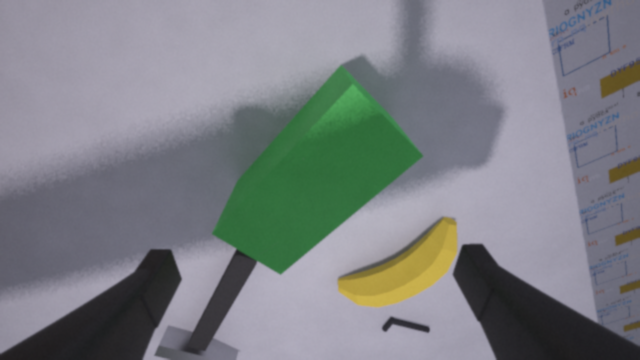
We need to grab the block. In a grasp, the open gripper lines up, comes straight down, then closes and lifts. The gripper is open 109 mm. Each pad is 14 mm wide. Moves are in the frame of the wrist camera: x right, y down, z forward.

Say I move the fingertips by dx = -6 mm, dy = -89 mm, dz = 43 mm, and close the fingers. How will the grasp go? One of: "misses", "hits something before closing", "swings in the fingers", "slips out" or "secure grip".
slips out
